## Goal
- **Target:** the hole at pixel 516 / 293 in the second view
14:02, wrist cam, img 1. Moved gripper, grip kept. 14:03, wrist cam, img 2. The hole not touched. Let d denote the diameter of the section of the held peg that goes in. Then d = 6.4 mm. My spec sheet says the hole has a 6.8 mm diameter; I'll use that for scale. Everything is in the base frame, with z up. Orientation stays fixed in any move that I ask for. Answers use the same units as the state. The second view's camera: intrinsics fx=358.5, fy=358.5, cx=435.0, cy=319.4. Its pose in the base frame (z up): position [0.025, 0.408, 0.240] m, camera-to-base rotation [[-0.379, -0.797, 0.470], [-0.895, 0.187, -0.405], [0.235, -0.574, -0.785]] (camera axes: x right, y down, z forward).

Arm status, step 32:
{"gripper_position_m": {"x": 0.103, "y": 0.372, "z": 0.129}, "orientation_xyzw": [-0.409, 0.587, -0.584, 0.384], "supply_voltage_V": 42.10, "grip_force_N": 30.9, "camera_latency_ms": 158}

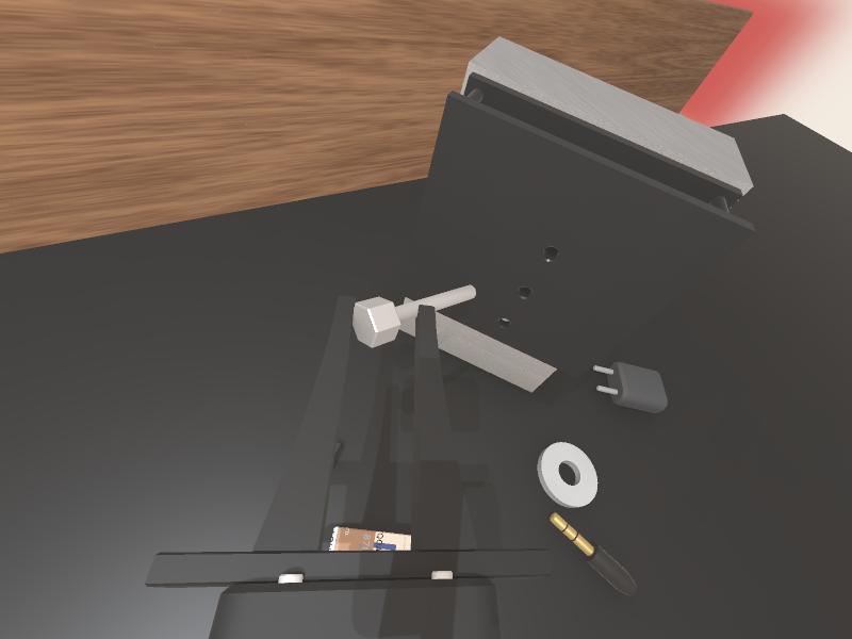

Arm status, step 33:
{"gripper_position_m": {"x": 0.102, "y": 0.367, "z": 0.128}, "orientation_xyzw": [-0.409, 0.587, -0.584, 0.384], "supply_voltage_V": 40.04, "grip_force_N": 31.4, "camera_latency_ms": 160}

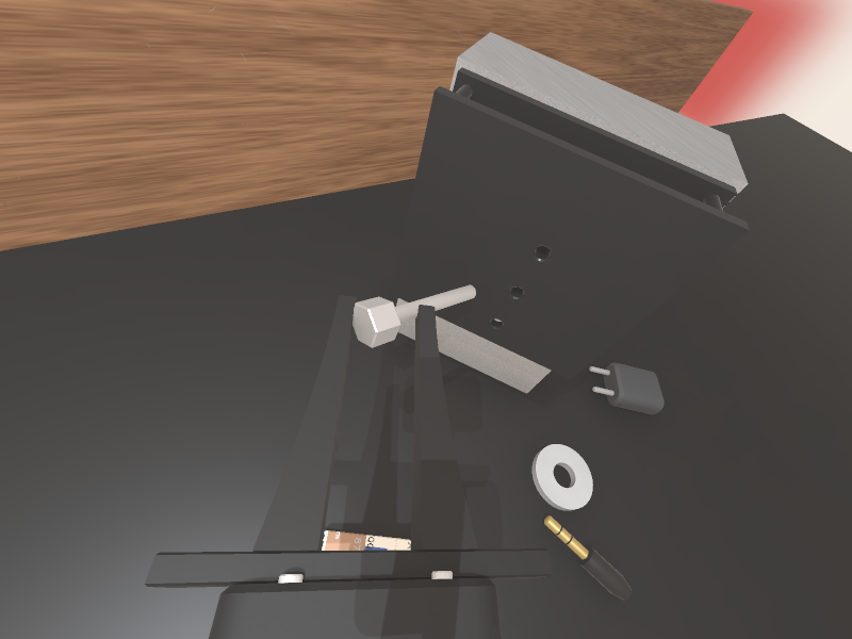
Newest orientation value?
[-0.409, 0.587, -0.584, 0.384]
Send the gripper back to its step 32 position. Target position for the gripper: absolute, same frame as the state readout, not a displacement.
{"x": 0.103, "y": 0.372, "z": 0.129}
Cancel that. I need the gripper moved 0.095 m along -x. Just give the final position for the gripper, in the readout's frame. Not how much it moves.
{"x": 0.007, "y": 0.367, "z": 0.128}
